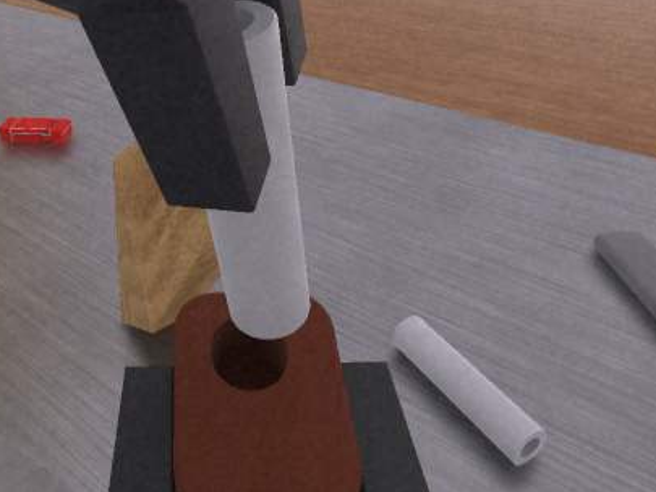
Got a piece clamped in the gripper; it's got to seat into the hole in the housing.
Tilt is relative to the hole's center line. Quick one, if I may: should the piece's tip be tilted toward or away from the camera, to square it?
Away
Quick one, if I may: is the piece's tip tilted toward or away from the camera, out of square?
Toward
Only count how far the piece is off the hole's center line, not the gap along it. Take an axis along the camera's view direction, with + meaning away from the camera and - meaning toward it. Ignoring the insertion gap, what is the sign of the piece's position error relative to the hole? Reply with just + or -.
+
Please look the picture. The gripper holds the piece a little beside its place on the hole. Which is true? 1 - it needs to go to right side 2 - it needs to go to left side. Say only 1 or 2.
2
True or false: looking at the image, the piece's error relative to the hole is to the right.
True
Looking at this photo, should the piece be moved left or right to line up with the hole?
It should be moved left.
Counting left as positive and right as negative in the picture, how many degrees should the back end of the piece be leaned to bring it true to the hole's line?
-11°
